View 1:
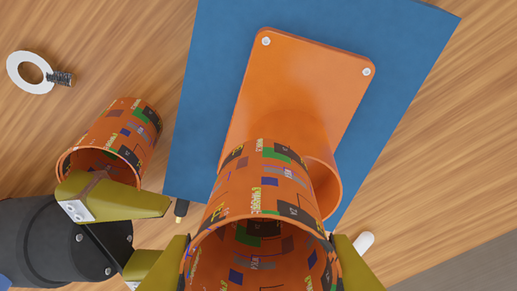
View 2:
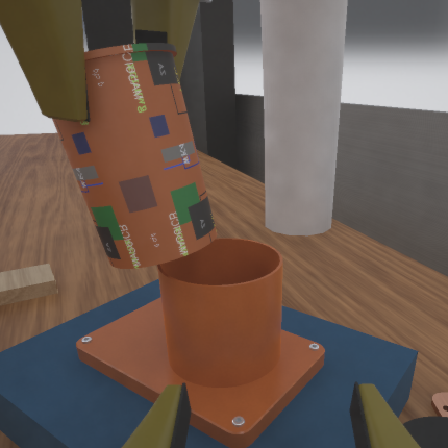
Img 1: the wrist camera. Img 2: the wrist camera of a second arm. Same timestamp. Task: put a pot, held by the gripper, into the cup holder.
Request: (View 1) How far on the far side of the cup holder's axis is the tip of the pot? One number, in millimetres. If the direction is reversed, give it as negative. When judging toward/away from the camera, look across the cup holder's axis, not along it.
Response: -18
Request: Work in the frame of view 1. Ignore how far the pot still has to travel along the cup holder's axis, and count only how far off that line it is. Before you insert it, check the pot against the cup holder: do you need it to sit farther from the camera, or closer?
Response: Farther
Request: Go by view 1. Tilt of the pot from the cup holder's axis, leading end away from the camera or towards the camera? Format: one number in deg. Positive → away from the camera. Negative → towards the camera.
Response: 12
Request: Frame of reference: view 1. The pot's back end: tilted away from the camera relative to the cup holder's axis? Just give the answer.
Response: No
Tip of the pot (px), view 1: (263, 180)
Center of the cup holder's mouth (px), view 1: (292, 195)
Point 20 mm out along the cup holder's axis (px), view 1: (295, 223)
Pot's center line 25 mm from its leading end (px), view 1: (262, 208)
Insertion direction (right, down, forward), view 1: [0.01, -0.55, 0.83]
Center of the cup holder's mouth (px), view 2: (221, 259)
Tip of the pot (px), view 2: (164, 246)
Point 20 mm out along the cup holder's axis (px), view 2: (219, 213)
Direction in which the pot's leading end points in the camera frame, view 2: [0.20, 0.90, 0.38]
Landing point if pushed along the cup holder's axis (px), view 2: (166, 267)
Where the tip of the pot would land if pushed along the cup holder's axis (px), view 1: (263, 169)
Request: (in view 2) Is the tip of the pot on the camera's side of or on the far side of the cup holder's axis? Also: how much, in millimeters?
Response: 5 mm to the camera's side
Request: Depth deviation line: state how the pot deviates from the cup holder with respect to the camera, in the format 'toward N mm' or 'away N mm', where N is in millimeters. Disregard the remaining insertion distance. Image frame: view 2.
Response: toward 5 mm
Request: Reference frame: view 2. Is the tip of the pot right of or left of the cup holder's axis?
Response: Left
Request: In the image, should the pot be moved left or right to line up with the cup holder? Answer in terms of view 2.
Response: Right
